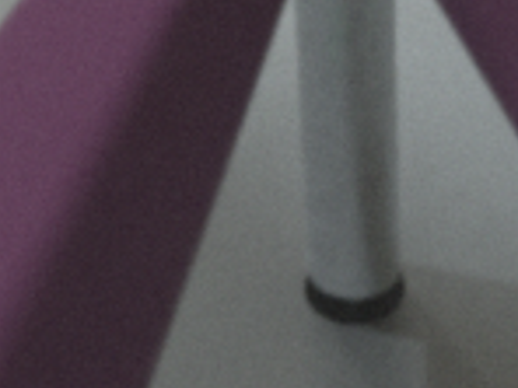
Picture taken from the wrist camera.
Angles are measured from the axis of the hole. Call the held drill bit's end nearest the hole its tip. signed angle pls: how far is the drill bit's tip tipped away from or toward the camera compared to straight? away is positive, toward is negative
-4°
